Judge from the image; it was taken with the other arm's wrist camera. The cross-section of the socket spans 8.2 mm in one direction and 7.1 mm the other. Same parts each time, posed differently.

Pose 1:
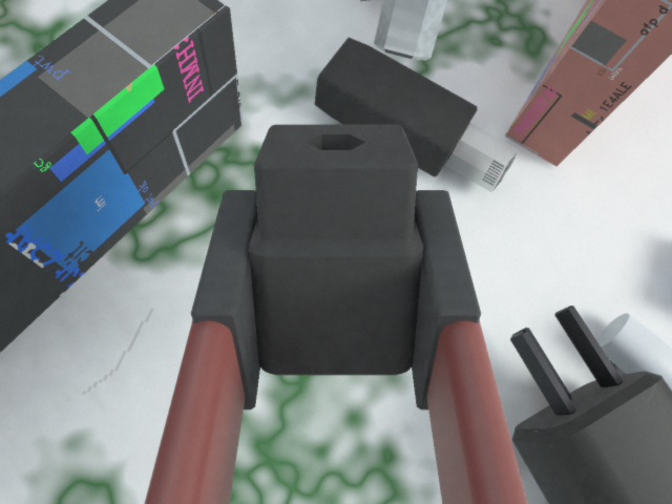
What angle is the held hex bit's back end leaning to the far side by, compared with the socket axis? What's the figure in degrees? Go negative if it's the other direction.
+1
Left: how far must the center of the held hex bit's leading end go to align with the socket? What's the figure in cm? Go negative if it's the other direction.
+0.82
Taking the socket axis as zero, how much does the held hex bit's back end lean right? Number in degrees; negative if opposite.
+12
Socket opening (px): (336, 141)

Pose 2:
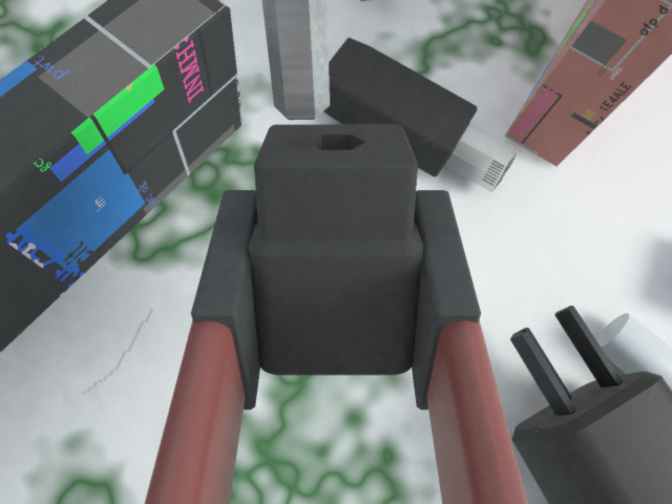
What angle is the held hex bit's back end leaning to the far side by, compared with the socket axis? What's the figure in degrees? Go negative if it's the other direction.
-16
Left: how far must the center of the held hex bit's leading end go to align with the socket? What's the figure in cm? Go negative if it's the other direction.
-0.45
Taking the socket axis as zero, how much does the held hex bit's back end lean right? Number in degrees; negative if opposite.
-2
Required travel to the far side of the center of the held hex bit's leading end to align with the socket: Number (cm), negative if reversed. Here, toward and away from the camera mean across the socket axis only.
-0.11
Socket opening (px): (336, 141)

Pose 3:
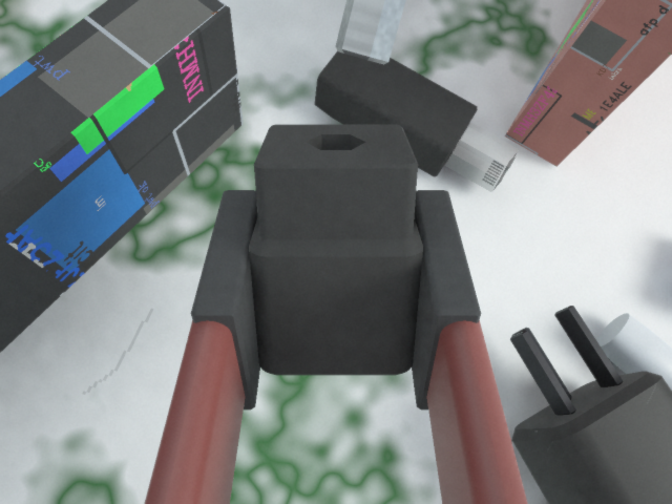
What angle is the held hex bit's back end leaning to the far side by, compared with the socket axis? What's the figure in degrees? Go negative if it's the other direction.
+7
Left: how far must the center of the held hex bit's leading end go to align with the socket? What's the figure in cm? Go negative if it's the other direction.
+0.32
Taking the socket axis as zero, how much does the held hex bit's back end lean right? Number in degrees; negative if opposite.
+15
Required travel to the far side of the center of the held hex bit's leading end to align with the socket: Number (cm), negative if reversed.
-0.27
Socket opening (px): (336, 141)
